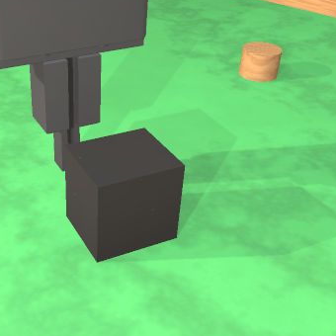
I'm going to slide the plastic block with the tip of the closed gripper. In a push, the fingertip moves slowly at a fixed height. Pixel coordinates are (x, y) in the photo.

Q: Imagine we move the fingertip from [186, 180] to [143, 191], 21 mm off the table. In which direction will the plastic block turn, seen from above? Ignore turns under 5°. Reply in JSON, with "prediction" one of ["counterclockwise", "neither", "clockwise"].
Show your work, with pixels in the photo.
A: In the photo, it goes mostly left.
The center of mass is at [121, 192].
The push's line passes through the center of mass.
Pushing left, through the center of mass, slides it with almost no turn.
Answer: {"prediction": "neither"}
